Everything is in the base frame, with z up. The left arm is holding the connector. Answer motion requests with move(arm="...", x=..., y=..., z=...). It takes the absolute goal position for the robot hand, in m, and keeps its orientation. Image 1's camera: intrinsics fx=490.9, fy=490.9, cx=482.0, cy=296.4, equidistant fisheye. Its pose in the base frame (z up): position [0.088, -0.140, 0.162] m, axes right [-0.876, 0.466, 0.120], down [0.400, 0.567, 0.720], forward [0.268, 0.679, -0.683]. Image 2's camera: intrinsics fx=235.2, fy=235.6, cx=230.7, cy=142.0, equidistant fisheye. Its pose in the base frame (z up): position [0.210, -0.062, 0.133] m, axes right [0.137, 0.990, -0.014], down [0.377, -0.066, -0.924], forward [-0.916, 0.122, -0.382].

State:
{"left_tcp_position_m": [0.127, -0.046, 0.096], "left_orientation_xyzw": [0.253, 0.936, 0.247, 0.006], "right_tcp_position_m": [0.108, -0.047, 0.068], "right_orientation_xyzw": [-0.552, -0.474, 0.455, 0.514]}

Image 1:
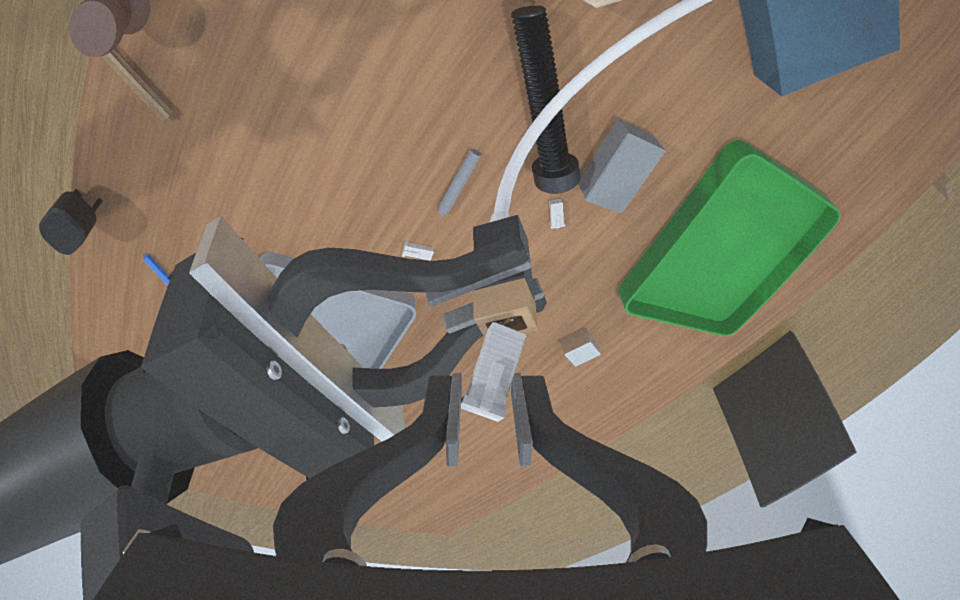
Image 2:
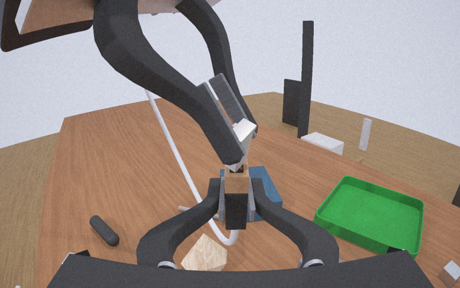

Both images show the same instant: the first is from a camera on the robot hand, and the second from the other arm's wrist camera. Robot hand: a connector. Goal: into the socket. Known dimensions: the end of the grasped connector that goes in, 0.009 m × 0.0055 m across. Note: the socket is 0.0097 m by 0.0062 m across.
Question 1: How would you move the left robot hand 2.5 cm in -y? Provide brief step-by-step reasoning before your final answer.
Now at [0.127, -0.046, 0.096]
Move by [0.000, -0.025, 0.000]
x: 0.127 + 0.000 = 0.127
y: -0.046 - 0.025 = -0.071
z: 0.096 + 0.000 = 0.096
Answer: move(arm="left", x=0.127, y=-0.071, z=0.096)
